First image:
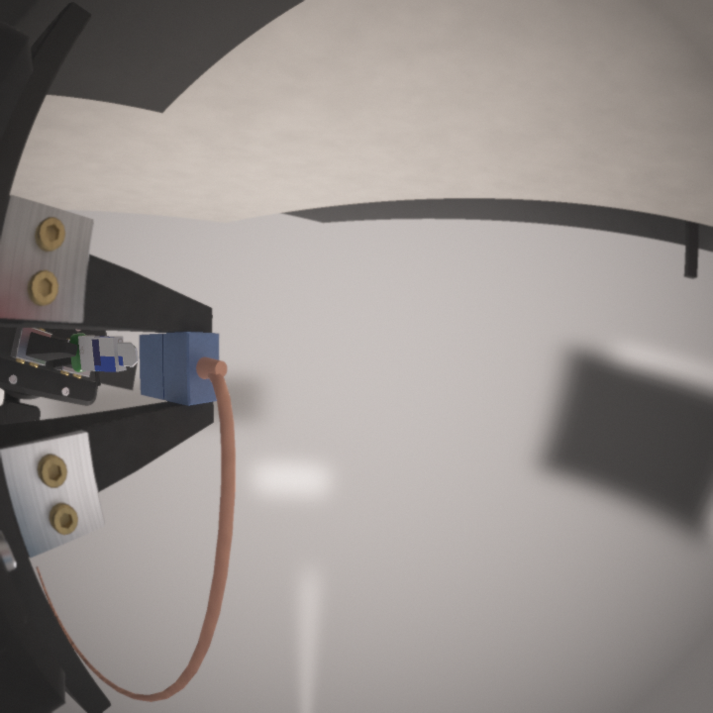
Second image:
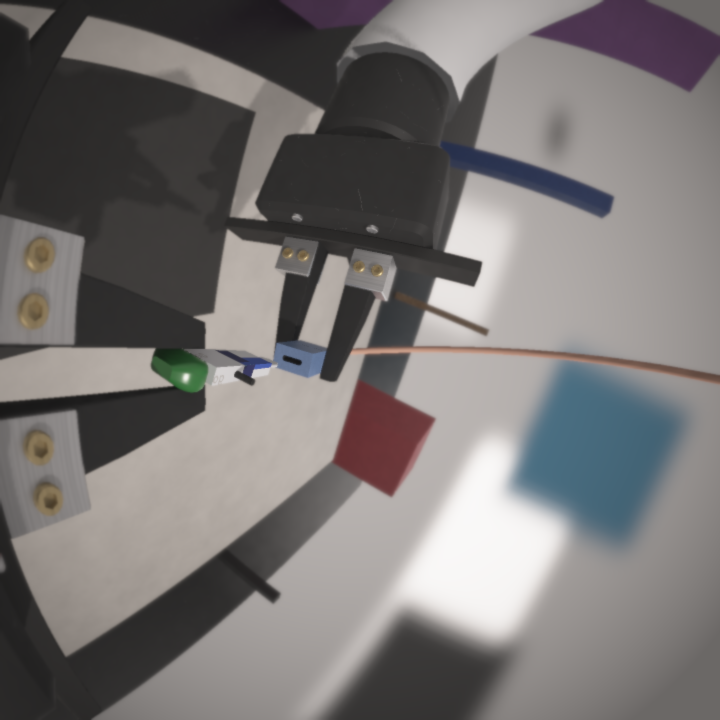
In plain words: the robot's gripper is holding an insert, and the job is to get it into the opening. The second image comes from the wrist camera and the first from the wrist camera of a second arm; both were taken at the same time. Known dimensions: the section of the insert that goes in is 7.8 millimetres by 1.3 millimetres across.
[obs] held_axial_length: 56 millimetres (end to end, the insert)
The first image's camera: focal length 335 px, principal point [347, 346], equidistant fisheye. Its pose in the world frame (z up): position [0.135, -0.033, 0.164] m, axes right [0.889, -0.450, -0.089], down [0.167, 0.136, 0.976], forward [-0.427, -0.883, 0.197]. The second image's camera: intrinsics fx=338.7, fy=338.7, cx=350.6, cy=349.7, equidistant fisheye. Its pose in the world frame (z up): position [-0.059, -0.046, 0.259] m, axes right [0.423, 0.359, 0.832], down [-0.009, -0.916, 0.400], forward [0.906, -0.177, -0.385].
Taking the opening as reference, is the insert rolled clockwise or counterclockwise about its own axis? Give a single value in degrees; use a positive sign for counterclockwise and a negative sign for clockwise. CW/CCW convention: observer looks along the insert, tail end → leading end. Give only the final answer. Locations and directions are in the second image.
-6
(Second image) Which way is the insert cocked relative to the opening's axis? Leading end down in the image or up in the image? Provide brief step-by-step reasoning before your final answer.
Leading end at [272, 361]
50 mm back along its center line: [178, 367]
If it were straight, that would be at [176, 383]
The difference has a component of 15.0 px up in the image
At about 4.1 px/mm, that's 15.0 / 4.1 = 3.7 mm
Its tail end leans asin(3.7 / 50) = 4° that way, so its leading end points down in the image
Answer: down
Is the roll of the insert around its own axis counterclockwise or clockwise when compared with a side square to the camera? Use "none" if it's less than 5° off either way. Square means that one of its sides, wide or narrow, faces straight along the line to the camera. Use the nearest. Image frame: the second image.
clockwise
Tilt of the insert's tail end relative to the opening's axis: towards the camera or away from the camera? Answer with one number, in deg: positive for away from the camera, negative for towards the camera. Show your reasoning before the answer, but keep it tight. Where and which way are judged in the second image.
If it were straight, the insert would be seen about 30° from end-on
It's seen about 28° from end-on
Its tail end leans 30 - 28 = 2° towards the camera, so its leading end points away from the camera
Answer: -2
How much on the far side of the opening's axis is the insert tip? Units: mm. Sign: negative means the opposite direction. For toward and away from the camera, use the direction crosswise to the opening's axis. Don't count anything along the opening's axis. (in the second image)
2.2
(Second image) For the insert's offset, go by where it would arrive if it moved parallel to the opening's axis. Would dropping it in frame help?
Yes
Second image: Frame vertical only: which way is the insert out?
Toward the top
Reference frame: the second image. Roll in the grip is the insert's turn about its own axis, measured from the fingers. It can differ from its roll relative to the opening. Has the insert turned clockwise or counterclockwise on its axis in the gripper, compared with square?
clockwise
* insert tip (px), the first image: [136, 354]
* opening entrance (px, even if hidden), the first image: [154, 364]
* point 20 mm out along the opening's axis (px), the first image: [125, 361]
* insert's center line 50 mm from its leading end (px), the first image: [79, 352]
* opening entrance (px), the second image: [291, 360]
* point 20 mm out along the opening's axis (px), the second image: [266, 366]
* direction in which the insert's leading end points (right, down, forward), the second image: [0.26, 0.00, 0.97]
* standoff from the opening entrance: 11.4 mm
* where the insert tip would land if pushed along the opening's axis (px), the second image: [286, 358]
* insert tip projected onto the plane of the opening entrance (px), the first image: [154, 355]
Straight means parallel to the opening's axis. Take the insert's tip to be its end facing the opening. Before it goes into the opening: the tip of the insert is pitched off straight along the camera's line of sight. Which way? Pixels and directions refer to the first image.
Away from the lens
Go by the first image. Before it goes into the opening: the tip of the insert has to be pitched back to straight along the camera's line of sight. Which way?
Toward the lens
